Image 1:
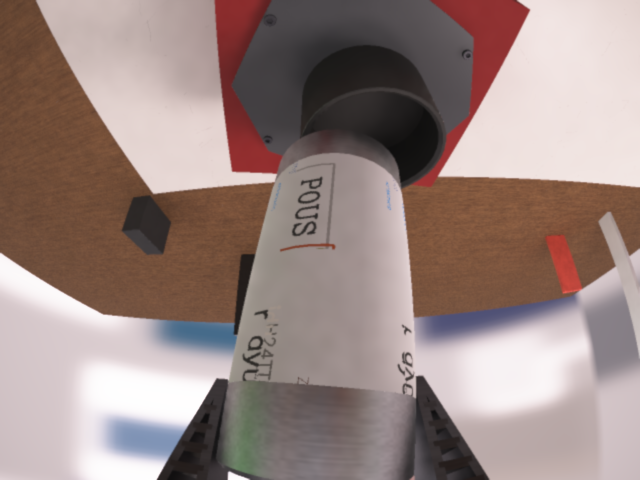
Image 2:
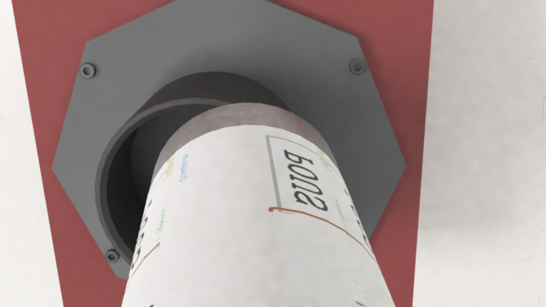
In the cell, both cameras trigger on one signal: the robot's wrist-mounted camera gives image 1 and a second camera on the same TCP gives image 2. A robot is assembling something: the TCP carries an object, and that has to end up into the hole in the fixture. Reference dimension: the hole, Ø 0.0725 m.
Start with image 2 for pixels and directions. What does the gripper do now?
Swing the object's tail end 8° to the left and 4° toward the viewer, pivoting on its leading end. Shift the object 14.1 mm to the left and 16.5 mm away from the viewer. Then slide it straight in.
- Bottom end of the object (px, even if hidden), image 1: [338, 177]
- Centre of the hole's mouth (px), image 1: [374, 150]
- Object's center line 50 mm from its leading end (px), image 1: [333, 256]
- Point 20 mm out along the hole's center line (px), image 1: [379, 177]
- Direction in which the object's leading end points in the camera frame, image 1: [0.09, -0.80, 0.59]
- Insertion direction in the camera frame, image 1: [-0.01, -0.87, 0.49]
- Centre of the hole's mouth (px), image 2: [200, 202]
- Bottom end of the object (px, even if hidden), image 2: [246, 187]
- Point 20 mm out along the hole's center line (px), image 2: [191, 227]
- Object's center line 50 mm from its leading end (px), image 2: [253, 277]
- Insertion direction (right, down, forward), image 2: [0.04, -0.33, 0.94]
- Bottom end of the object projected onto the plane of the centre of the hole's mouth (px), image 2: [249, 174]
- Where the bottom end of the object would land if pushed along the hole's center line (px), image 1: [337, 161]
